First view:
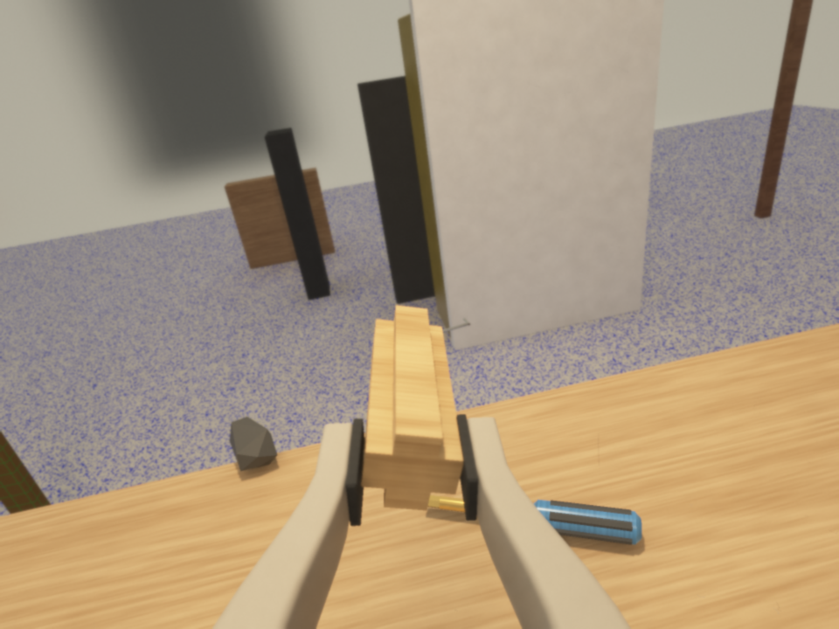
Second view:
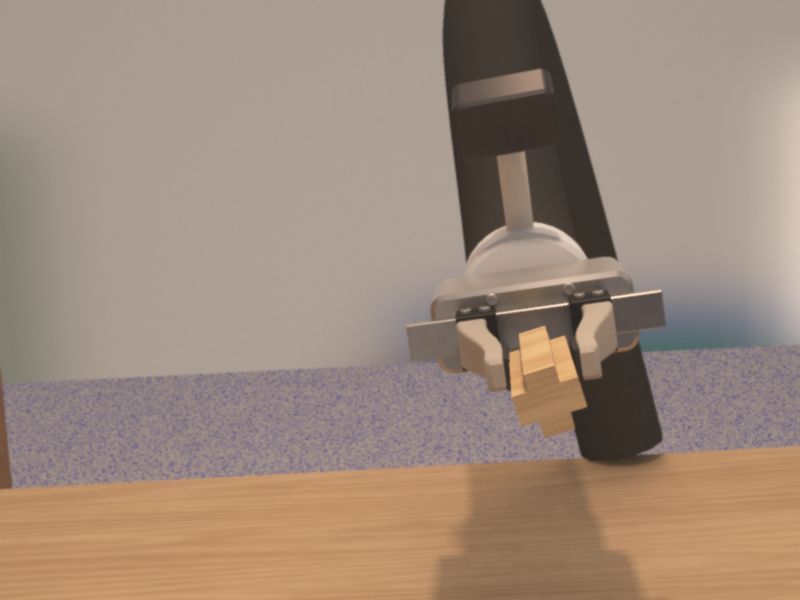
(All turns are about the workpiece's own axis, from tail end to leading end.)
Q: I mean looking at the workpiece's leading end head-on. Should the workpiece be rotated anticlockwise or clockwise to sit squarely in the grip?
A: Clockwise
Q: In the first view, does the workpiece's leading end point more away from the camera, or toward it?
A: Away
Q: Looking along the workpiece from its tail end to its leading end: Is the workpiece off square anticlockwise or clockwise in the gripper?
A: Clockwise
